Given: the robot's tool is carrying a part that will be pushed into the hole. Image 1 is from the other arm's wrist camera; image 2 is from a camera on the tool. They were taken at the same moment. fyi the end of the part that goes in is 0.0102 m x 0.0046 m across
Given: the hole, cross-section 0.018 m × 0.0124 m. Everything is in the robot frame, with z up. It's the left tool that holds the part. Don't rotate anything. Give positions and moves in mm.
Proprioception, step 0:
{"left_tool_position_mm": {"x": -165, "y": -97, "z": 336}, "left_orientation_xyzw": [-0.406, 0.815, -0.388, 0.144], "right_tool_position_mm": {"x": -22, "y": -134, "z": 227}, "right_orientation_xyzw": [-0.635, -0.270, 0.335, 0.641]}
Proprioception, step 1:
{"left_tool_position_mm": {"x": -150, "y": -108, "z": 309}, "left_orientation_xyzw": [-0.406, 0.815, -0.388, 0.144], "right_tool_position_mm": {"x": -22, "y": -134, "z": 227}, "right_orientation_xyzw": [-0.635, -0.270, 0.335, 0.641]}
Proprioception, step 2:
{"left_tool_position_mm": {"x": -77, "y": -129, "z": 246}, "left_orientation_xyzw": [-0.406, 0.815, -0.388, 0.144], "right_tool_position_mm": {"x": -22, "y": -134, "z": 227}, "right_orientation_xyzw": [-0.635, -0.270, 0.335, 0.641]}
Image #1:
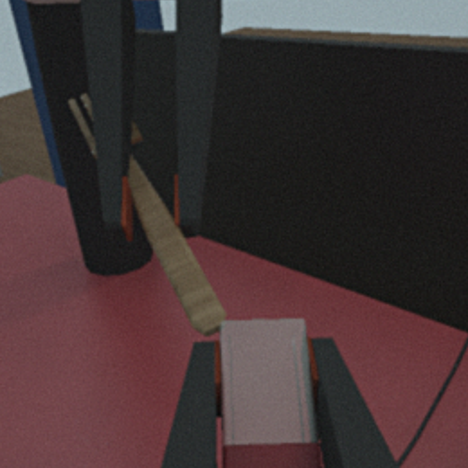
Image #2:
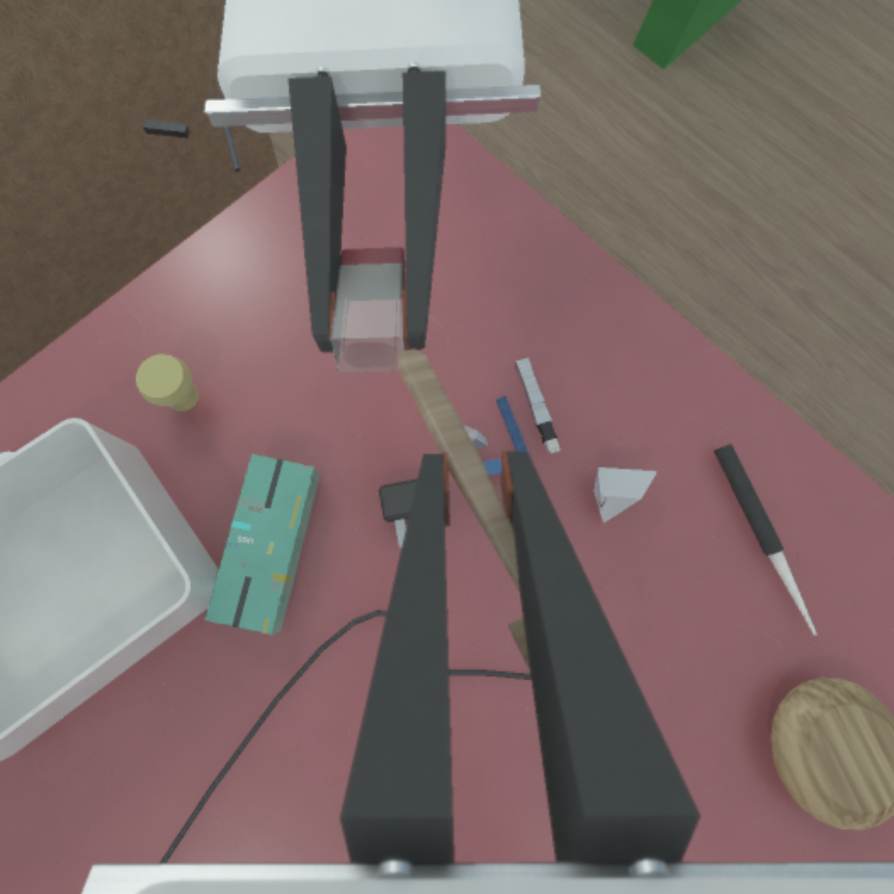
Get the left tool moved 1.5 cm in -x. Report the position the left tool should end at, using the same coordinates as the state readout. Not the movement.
{"x": -92, "y": -129, "z": 246}

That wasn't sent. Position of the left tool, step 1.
{"x": -150, "y": -108, "z": 309}
